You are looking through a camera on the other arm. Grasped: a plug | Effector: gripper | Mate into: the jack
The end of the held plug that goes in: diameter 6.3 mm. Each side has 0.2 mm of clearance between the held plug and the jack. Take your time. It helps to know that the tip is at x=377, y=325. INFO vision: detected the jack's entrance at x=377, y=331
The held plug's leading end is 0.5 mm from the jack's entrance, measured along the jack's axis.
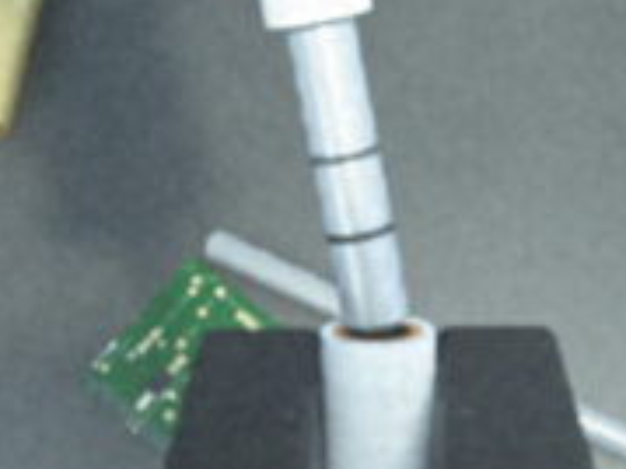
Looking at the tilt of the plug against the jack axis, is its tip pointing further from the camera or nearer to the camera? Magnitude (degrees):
0°

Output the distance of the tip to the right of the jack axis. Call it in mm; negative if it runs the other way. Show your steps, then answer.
Tip at x=377, y=325, jack at x=377, y=331
Gap along the axis ≈ 0.5 mm
Pushed straight in, it lands at x=377, y=330
Its miss has a component of 0.1 px to the right
Scale that way ≈ 10.46 px/mm
Offset = 0.1 / 10.46 = 0.0 mm
So: 0.0

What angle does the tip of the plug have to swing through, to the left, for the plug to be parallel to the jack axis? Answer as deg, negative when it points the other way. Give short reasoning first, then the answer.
Tip at x=377, y=325
30 mm back along its center line: x=317, y=16
If it were straight, that would be at x=375, y=11
The difference has a component of 57.6 px to the left
At about 10.84 px/mm, that's 57.6 / 10.84 = 5.3 mm
Its back end leans asin(5.3 / 30) = 10° that way, so its tip points to the right
So: 10

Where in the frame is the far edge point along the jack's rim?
x=377, y=321

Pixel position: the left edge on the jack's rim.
x=343, y=331

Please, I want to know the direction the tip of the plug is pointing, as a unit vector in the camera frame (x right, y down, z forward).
[0.18, 0.97, 0.15]

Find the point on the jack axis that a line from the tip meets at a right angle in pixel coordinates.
x=377, y=326
